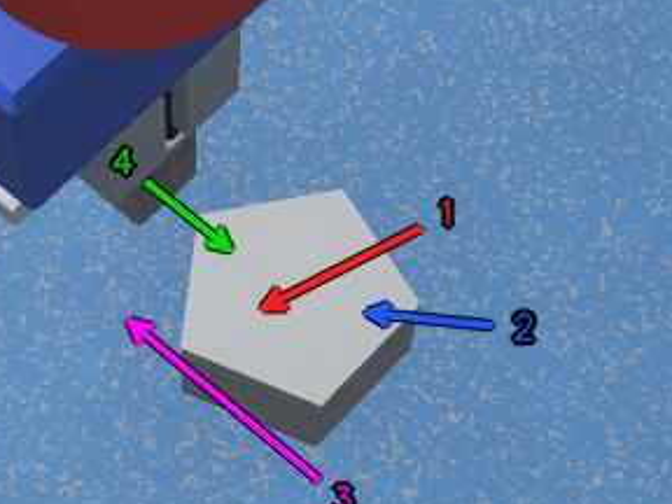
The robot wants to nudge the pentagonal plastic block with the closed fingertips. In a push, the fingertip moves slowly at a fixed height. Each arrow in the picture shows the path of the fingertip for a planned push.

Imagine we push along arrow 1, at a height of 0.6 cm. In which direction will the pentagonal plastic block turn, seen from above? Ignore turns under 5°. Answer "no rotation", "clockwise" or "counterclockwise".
counterclockwise
